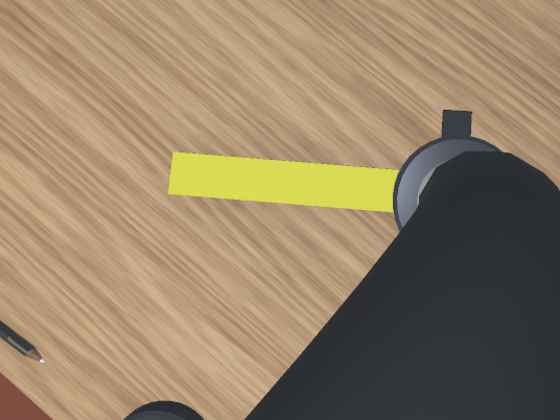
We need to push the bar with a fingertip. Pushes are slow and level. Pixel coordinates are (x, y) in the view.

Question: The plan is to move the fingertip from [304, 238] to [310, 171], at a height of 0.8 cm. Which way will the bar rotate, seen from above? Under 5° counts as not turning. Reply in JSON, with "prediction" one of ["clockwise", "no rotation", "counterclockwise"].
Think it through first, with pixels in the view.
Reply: In the view, it goes mostly up.
The center of mass is at [296, 182].
The push's line passes right of the center of mass.
Pushing up, right of the center of mass, turns it counterclockwise.
Answer: {"prediction": "counterclockwise"}
